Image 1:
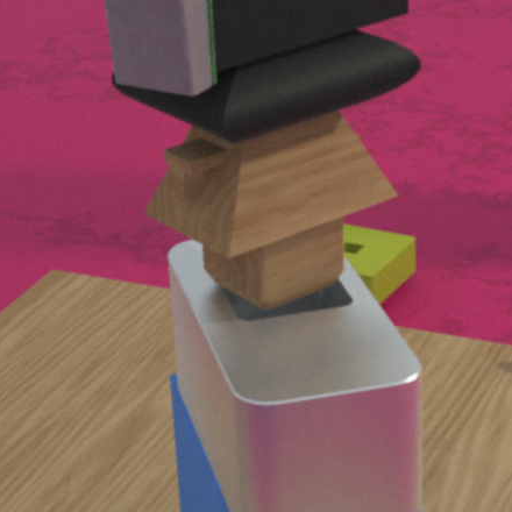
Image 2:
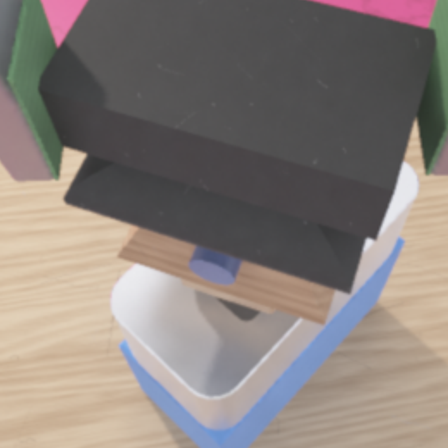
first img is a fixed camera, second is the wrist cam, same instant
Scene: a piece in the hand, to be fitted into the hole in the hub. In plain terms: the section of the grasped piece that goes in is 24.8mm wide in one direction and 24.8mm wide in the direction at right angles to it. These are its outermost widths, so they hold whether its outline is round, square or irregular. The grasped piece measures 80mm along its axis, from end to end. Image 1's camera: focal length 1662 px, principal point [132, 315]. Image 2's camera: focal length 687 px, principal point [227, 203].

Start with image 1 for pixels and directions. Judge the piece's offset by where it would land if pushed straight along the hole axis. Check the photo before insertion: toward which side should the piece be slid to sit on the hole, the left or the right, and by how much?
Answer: The right, 2.1 mm

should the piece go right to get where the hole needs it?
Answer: yes

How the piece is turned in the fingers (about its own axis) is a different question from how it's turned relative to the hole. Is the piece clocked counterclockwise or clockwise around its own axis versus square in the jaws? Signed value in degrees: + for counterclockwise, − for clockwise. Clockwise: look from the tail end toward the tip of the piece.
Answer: -20

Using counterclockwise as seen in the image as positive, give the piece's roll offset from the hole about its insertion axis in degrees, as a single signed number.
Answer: 24

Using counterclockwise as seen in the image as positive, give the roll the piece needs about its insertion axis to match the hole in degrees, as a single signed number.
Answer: -24

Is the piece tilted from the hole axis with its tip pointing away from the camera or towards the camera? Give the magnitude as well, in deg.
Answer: 0 degrees

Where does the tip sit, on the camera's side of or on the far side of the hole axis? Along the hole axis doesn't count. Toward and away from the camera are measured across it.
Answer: far side
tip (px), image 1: [273, 282]
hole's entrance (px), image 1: [282, 288]
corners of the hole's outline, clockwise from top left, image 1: [213, 272], [323, 255], [356, 304], [239, 322]
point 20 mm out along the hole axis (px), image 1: [279, 212]
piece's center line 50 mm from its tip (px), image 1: [265, 86]
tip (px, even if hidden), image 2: [242, 262]
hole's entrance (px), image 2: [243, 254]
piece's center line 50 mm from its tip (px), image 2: [241, 159]
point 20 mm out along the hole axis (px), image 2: [243, 218]
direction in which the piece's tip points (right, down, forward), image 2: [0.02, 0.48, 0.87]
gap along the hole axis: 0.7 mm
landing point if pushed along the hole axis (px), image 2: [242, 263]
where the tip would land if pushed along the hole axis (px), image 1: [274, 284]
